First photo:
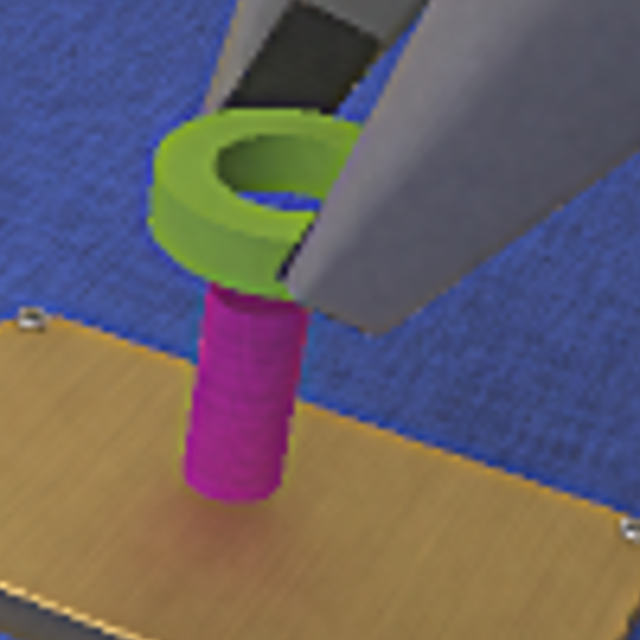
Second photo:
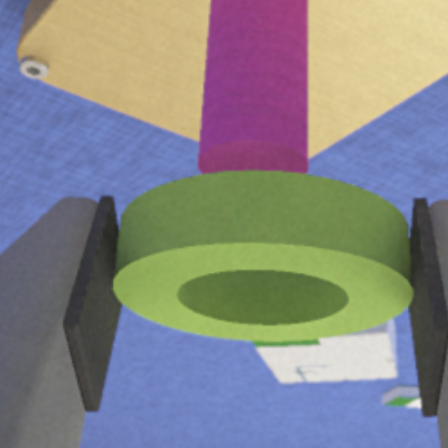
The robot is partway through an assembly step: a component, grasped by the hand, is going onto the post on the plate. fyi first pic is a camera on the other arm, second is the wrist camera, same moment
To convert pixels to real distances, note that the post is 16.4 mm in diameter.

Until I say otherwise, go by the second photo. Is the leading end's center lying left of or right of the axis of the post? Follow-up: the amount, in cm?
0.19 cm right
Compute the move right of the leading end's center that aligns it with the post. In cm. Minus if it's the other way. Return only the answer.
-0.19
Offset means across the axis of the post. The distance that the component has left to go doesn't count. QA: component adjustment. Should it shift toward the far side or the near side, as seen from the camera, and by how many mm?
Far side, 1.3 mm
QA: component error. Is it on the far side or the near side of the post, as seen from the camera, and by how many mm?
Near side, 1.3 mm
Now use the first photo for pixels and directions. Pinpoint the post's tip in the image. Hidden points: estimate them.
(261, 287)
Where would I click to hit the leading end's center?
(282, 229)
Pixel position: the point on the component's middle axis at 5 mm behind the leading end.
(287, 200)
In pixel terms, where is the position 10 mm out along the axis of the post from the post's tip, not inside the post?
(270, 231)
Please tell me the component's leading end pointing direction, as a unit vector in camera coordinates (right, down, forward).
[-0.06, 0.77, 0.63]
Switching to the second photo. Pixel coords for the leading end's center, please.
(264, 235)
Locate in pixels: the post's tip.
(253, 167)
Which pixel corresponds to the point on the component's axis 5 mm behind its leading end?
(263, 268)
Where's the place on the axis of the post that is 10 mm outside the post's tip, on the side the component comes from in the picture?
(251, 228)
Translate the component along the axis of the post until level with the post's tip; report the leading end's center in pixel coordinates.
(266, 163)
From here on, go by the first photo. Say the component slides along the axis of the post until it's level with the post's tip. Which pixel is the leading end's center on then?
(271, 294)
